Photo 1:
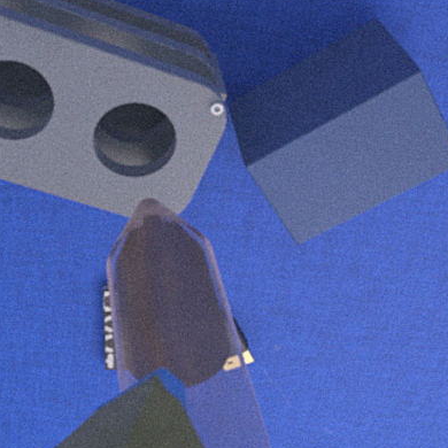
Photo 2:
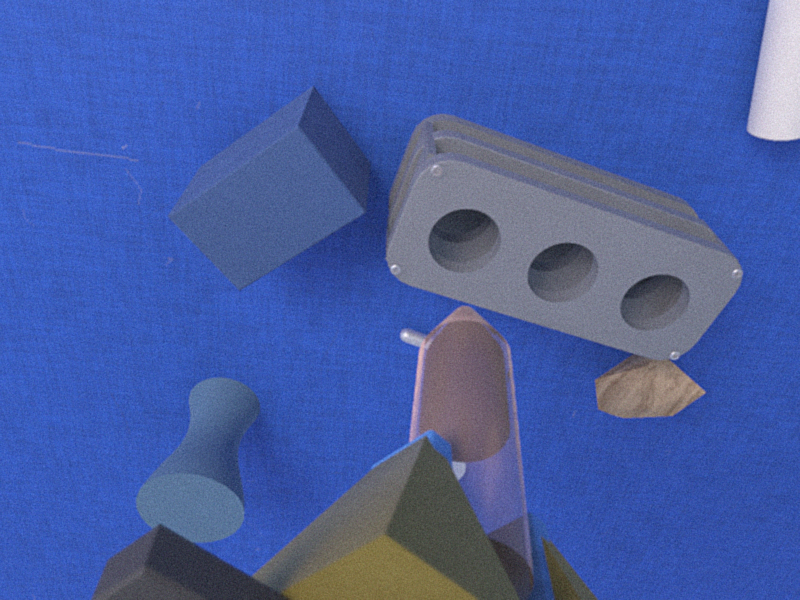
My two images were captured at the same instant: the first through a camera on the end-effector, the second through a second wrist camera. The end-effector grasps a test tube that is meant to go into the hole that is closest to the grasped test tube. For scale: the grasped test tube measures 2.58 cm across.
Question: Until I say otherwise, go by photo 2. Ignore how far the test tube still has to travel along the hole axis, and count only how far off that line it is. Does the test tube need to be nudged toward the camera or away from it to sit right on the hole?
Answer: Toward it

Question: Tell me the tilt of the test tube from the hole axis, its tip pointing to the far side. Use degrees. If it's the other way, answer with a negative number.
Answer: 4

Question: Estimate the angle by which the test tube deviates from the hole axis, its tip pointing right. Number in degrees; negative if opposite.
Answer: 5

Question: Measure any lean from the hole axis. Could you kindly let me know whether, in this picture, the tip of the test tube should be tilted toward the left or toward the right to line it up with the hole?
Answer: The tip should be tilted toward the left.

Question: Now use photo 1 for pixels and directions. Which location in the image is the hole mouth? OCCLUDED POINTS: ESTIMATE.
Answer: (134, 141)

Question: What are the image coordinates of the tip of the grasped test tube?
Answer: (149, 207)

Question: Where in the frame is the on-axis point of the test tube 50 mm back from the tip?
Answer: (176, 347)

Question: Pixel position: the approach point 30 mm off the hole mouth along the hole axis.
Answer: (135, 191)

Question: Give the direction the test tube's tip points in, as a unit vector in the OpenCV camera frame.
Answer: [-0.09, -0.60, 0.80]

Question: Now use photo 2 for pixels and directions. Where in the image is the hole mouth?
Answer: (464, 241)

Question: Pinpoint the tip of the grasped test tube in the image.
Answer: (464, 314)

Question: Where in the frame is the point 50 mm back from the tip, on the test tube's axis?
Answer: (464, 423)

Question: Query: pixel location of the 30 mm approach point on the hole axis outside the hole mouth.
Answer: (472, 286)

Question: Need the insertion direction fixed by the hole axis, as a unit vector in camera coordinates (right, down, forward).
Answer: [0.00, -0.56, 0.83]

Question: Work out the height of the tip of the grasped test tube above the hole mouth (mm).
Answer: 42.3 mm

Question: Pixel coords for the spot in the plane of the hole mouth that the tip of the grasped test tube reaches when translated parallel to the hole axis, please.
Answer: (454, 247)

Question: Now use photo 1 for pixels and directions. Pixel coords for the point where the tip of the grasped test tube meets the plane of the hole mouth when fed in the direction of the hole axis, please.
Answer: (145, 133)

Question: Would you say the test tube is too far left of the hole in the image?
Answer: No

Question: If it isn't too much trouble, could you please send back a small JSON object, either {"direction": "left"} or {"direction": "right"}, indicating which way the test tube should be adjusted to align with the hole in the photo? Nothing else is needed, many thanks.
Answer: {"direction": "left"}

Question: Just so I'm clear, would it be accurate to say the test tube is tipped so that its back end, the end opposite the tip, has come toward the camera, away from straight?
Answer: No
